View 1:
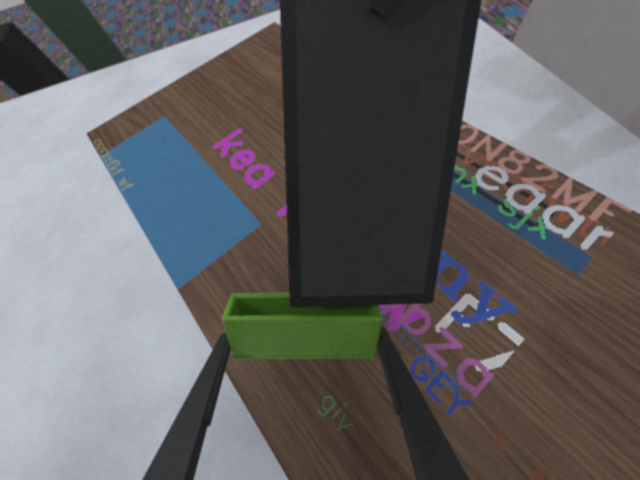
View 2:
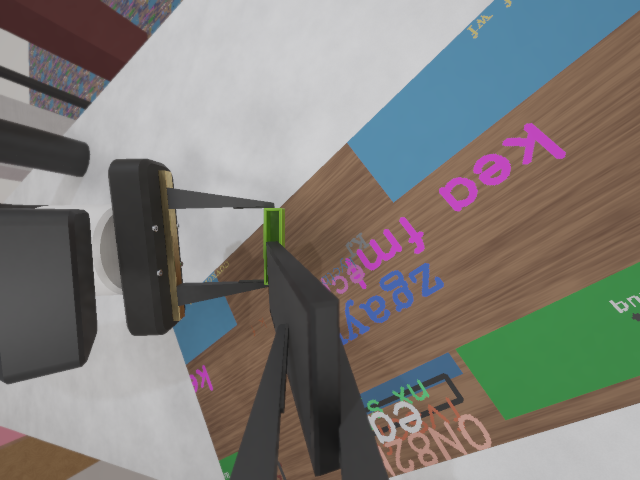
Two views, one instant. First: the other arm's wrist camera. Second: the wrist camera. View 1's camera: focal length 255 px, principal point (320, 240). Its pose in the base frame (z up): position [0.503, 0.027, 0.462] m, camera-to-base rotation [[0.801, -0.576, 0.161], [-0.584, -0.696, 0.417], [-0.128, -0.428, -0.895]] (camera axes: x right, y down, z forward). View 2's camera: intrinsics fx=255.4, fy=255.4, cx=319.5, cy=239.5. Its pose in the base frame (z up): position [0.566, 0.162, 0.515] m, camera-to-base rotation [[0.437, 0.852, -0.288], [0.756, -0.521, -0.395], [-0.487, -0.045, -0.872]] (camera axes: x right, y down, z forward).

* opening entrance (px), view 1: (303, 304)
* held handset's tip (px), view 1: (359, 301)
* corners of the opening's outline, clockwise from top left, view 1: (235, 296), (371, 295), (376, 313), (228, 314)
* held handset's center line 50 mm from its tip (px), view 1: (368, 168)
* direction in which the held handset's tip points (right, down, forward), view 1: [-0.01, 0.95, 0.30]
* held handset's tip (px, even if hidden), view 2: (273, 276)
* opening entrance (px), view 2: (272, 247)
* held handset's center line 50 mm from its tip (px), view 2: (283, 298)
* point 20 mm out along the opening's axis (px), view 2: (268, 251)
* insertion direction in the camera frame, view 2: [-0.04, -0.12, 0.99]
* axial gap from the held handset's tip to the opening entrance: 1 mm
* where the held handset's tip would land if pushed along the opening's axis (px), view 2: (273, 275)
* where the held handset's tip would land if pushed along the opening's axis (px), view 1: (359, 303)
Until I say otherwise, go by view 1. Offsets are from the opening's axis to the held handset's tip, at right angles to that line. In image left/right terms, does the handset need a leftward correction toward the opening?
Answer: Yes
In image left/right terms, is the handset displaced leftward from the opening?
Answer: No
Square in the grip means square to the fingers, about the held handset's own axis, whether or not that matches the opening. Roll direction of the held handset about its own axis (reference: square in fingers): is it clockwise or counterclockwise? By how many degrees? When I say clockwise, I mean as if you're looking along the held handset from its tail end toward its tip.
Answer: 0°
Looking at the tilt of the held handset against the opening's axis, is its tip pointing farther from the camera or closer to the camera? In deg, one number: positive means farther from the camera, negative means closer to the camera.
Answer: -14
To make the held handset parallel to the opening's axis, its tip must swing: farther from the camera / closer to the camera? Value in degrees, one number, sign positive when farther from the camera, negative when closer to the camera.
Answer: 14
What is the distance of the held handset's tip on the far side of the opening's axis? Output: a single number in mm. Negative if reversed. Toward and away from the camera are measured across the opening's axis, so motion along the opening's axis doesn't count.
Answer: 2
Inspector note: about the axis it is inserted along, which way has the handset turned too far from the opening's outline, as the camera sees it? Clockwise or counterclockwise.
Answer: counterclockwise
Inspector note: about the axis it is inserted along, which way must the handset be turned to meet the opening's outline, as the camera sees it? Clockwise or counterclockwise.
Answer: clockwise
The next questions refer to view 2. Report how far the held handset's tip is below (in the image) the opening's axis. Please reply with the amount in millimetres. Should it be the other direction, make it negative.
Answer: 22
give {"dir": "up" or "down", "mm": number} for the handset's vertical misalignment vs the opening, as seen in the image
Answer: {"dir": "down", "mm": 22}
